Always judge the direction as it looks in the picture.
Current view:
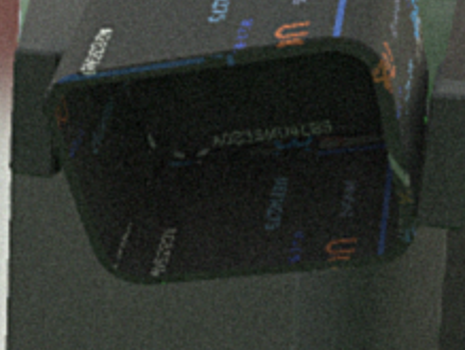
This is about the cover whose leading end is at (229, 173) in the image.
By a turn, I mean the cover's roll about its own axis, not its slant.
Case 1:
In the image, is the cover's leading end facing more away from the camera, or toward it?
Toward
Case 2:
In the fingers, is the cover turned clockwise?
No
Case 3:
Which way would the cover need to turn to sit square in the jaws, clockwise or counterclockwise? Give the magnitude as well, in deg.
14° clockwise
